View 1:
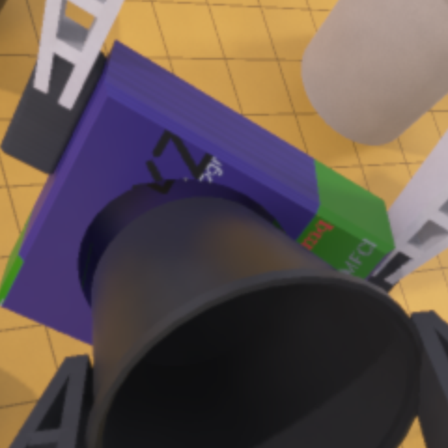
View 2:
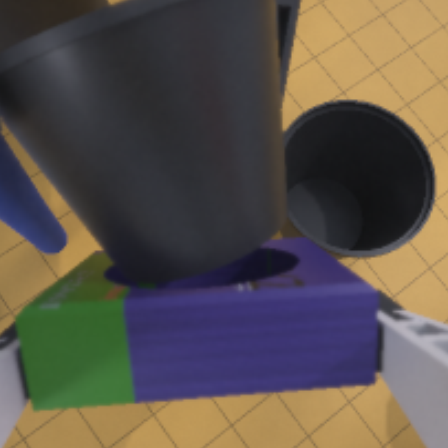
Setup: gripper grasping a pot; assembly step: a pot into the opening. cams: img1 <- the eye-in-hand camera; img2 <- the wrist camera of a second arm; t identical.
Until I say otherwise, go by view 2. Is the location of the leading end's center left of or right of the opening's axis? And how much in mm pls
Right, 0.5 mm

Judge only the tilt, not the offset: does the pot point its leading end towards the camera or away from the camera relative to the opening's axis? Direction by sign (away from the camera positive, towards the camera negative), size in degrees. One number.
11

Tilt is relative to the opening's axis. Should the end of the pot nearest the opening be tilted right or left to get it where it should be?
left

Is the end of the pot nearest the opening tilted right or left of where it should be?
right

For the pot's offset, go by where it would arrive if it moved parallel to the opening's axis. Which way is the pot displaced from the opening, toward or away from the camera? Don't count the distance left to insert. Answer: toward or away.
toward
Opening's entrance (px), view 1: (188,278)
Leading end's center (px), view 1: (190,288)
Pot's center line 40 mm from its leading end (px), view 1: (264,426)
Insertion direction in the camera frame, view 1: [-0.03, -0.72, 0.70]
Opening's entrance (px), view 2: (202,263)
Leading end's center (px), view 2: (202,236)
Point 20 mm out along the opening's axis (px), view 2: (195,170)
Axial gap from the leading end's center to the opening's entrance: 6.3 mm
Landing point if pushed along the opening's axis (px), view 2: (205,265)
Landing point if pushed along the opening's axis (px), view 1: (191,268)
